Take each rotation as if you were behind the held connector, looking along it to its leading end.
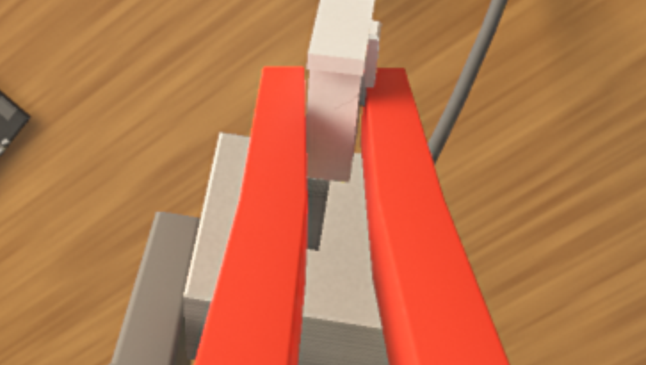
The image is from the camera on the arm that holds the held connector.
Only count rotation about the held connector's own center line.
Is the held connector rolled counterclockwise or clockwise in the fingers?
Clockwise
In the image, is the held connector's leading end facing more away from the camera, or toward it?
Away
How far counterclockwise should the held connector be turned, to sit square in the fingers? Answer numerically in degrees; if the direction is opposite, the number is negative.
+8
